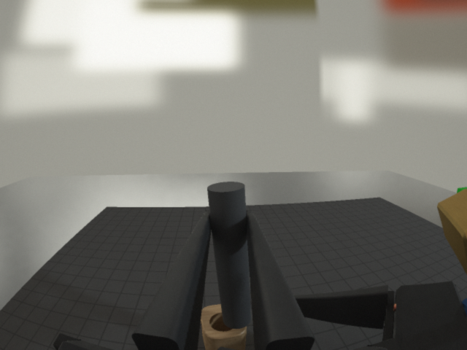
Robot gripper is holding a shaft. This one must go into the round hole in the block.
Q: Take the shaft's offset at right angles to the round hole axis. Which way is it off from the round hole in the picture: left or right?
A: Right

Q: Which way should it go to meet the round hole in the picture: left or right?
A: Left

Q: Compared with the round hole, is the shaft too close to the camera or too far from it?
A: Too close

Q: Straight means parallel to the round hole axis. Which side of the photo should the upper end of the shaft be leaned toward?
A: The right.

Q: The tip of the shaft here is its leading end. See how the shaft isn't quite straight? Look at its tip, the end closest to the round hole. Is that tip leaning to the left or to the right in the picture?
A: Right
